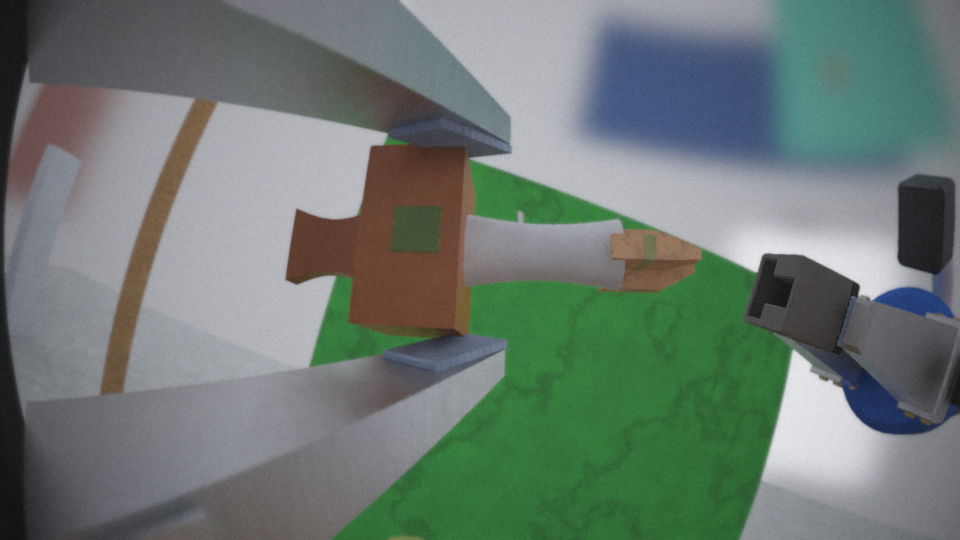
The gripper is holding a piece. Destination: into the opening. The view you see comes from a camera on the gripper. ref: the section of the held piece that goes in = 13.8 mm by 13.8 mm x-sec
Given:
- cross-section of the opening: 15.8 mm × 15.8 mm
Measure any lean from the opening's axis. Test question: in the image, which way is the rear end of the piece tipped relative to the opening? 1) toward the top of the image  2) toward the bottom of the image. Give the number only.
2

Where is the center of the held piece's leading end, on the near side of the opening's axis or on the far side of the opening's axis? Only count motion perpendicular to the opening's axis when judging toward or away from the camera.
near side

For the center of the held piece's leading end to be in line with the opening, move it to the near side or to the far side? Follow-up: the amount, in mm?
4 mm to the far side

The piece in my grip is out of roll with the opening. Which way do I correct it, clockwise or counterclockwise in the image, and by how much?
Clockwise, by 16.2°.

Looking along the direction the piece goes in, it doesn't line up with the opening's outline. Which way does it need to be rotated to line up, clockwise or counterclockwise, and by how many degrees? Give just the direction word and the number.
clockwise 16.2
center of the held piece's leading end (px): [695, 257]
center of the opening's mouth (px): [771, 289]
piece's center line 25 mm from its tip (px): [591, 253]
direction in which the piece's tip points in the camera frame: [1.00, 0.03, -0.07]
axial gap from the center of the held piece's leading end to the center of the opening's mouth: 26 mm
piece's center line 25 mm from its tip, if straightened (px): [597, 220]
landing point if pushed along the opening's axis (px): [779, 291]
